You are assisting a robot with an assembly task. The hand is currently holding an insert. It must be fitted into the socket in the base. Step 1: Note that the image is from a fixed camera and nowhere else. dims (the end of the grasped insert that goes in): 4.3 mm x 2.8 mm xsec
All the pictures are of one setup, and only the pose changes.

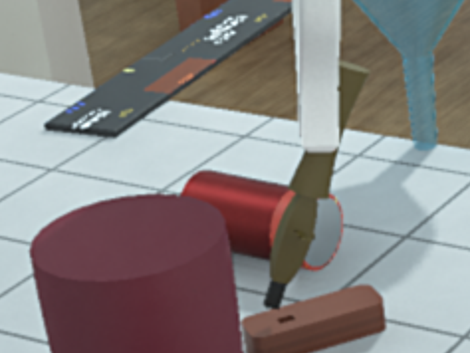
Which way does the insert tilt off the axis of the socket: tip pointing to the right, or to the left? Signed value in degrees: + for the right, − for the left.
-25

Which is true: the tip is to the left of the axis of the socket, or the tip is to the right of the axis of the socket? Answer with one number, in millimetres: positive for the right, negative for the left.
-3.9

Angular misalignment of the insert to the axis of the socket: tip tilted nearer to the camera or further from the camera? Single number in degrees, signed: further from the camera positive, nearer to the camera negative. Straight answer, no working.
-9

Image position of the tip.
[270, 307]

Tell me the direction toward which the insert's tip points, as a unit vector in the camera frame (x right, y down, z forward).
[-0.33, 0.91, 0.24]

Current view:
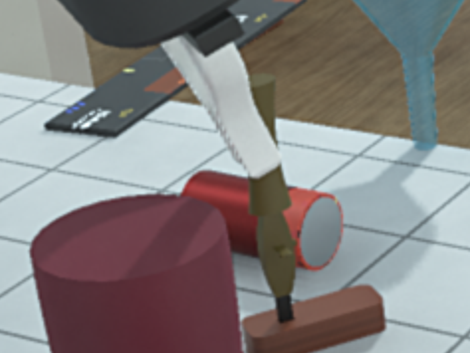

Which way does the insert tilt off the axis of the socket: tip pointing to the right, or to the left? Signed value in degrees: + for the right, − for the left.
0

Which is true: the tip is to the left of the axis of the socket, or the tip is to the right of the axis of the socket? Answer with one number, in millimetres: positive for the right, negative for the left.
0.0

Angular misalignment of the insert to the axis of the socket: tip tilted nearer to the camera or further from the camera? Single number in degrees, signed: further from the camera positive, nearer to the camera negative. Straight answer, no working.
0

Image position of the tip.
[285, 318]

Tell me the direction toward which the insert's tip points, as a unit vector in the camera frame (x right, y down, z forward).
[0.05, 0.88, 0.47]

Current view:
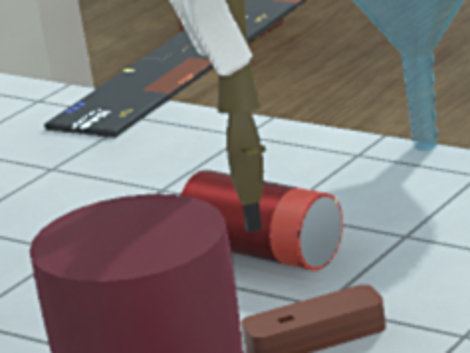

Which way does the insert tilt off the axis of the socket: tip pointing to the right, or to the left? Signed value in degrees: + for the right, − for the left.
-1

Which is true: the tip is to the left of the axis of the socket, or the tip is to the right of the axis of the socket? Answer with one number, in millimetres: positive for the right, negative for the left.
-5.7

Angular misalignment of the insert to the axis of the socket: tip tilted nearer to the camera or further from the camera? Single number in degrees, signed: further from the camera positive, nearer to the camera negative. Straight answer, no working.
-8

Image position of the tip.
[254, 230]

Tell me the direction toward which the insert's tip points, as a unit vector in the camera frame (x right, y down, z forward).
[0.06, 0.94, 0.34]
